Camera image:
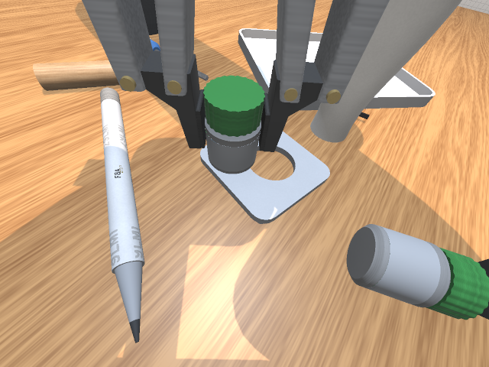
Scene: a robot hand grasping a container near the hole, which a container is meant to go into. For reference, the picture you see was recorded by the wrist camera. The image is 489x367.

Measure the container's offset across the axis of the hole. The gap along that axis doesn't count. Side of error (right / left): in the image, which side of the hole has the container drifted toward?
Left
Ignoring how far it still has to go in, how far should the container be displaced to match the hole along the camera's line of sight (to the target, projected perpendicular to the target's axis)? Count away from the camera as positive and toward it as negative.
+4.9 mm
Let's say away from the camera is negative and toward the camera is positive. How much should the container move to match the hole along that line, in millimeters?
-4.9 mm
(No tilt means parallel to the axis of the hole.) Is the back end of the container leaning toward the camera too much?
Yes
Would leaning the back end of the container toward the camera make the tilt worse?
Yes
